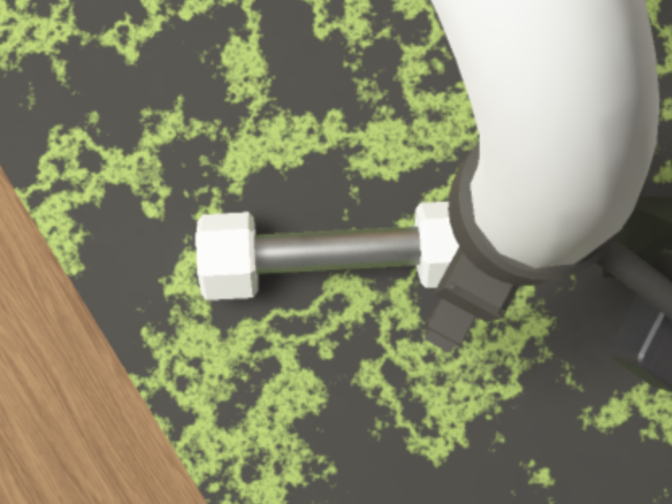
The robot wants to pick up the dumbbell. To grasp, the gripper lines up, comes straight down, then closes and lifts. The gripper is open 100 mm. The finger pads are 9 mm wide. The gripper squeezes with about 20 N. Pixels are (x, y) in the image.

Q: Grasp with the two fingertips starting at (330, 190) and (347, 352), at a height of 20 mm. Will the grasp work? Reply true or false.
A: true
